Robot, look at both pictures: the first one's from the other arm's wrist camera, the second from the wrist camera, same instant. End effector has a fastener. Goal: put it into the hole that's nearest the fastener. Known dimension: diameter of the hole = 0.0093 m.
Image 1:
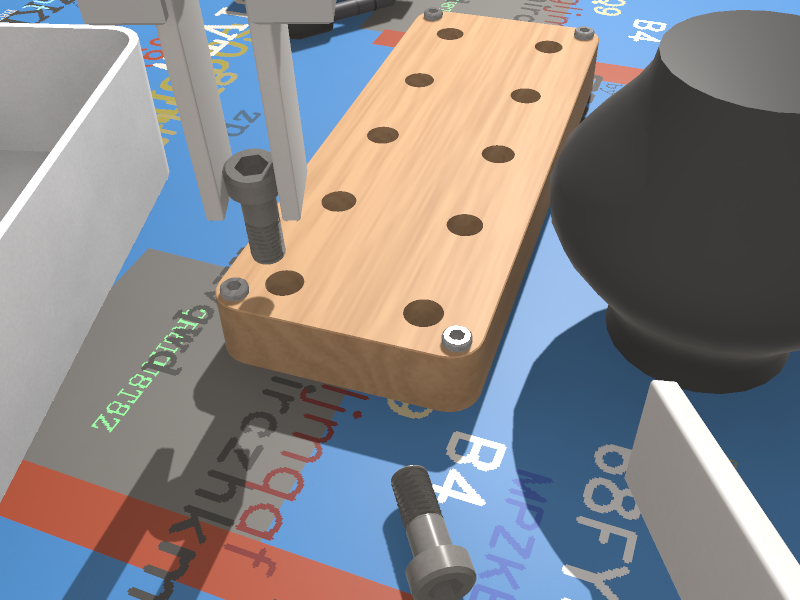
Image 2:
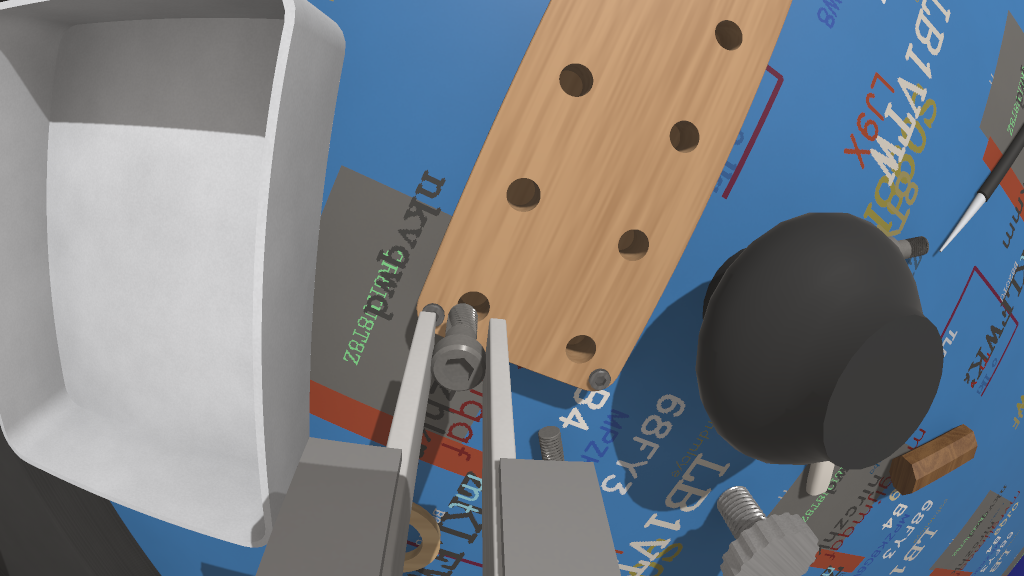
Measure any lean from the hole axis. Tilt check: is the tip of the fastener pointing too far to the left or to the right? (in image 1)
right
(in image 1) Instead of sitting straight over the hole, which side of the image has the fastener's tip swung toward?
Right
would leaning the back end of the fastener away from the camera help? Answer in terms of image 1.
yes
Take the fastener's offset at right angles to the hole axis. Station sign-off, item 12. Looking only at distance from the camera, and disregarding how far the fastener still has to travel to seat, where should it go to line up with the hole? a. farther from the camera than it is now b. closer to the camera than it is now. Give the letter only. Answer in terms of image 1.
b
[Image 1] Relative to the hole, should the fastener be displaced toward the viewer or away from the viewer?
Toward the viewer
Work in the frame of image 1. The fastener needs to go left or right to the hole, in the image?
Right
